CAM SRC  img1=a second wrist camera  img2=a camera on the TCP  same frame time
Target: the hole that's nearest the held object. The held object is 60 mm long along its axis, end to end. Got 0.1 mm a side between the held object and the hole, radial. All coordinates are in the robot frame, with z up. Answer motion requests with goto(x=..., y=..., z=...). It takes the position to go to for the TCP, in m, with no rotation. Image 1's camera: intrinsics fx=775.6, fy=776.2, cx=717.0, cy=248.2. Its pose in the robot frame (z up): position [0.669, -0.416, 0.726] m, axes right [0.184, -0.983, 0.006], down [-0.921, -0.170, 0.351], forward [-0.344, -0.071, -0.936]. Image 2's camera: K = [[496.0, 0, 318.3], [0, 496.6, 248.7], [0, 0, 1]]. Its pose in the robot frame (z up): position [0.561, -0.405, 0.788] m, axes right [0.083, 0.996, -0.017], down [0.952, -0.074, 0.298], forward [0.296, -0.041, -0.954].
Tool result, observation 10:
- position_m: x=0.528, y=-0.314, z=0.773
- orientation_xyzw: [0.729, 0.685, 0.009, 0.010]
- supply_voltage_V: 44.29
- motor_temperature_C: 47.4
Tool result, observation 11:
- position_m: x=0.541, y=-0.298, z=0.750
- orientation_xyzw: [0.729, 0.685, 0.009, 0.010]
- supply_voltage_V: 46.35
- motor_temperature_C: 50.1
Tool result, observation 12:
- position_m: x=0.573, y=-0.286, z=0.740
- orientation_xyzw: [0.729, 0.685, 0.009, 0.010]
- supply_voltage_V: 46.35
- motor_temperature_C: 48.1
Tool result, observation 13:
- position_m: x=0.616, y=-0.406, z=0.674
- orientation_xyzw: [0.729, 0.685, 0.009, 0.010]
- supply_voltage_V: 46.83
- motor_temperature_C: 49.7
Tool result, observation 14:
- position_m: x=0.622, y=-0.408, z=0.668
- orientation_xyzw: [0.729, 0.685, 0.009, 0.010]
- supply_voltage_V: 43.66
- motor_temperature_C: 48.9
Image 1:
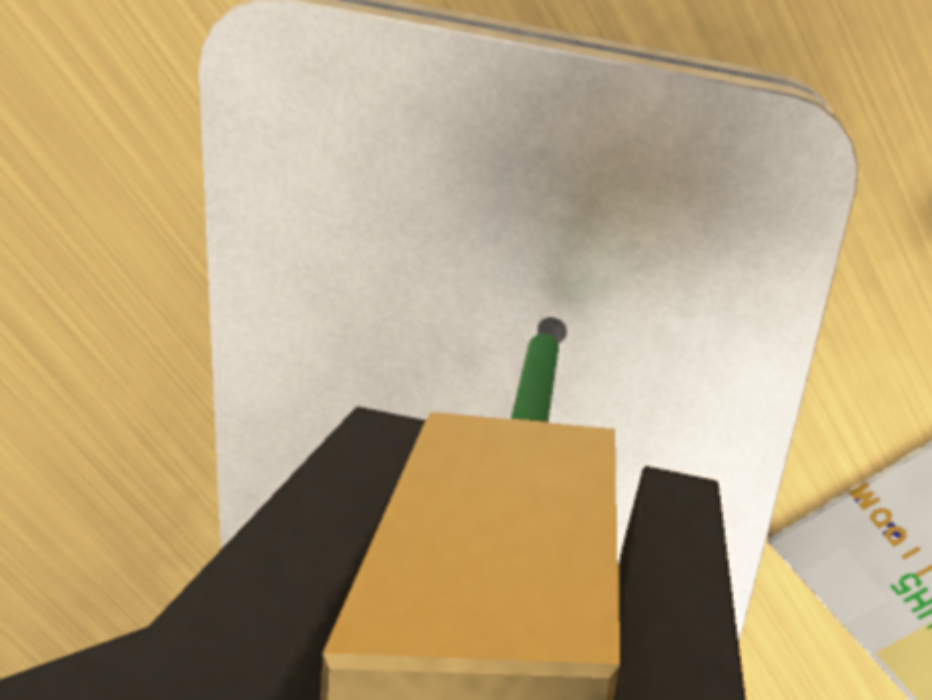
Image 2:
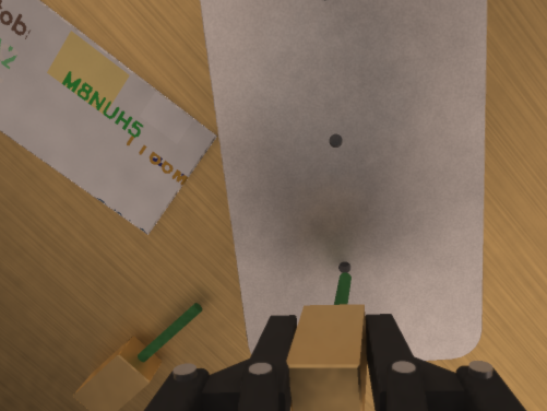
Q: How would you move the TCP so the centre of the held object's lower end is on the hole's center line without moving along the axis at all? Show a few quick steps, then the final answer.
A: Now at x=0.622, y=-0.408, z=0.668
Move by x=-0.001, y=0.000, z=0.000
x: 0.622 - 0.001 = 0.621
y: -0.408 + 0.000 = -0.408
z: 0.668 + 0.000 = 0.668
Answer: goto(x=0.621, y=-0.408, z=0.668)
